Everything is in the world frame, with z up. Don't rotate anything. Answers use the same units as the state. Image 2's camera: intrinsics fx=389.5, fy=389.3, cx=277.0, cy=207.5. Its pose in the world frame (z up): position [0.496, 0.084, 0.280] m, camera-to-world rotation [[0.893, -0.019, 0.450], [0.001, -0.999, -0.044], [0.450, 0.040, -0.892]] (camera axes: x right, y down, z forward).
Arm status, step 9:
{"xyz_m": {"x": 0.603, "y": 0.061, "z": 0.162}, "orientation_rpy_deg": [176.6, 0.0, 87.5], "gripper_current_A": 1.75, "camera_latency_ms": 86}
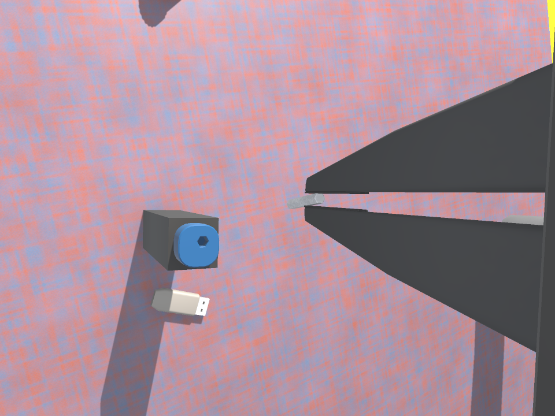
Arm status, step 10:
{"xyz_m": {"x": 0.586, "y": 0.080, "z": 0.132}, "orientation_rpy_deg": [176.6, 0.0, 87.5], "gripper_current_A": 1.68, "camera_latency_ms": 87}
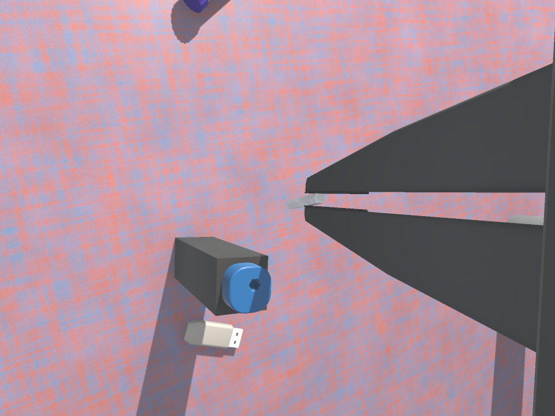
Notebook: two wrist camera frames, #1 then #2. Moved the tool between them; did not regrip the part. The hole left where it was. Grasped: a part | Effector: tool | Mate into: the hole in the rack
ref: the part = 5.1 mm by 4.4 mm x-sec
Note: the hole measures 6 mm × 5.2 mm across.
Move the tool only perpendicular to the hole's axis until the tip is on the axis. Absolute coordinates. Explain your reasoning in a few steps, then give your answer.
Now at {"x": 0.586, "y": 0.080, "z": 0.132}
Move by {"x": -0.017, "y": -0.039, "z": 0.000}
x: 0.586 - 0.017 = 0.569
y: 0.080 - 0.039 = 0.041
z: 0.132 + 0.000 = 0.132
Answer: {"x": 0.569, "y": 0.041, "z": 0.132}
